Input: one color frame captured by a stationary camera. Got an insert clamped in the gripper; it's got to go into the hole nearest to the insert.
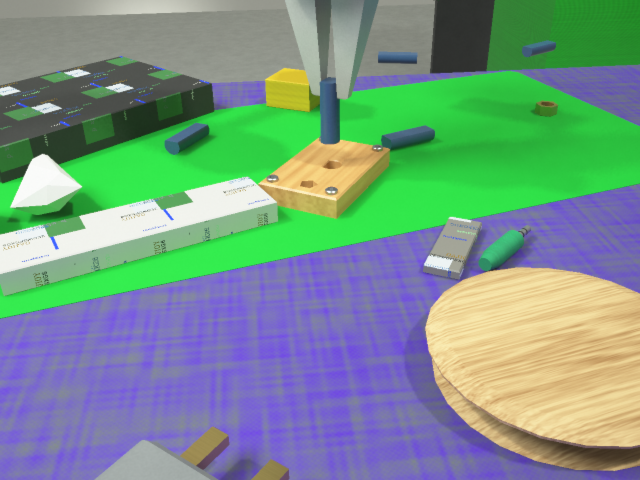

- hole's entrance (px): [331, 164]
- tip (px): [329, 140]
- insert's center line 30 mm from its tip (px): [329, 86]
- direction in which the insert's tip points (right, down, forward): [0.02, 0.86, 0.50]
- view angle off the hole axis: 66°
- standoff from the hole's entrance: 14.1 mm
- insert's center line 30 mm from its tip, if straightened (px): [329, 86]
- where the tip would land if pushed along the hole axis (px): [329, 164]

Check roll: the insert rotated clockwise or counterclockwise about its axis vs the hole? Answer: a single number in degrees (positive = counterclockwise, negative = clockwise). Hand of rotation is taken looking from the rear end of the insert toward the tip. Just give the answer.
-1

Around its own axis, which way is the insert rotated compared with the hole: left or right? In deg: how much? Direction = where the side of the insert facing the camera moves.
left, 1°
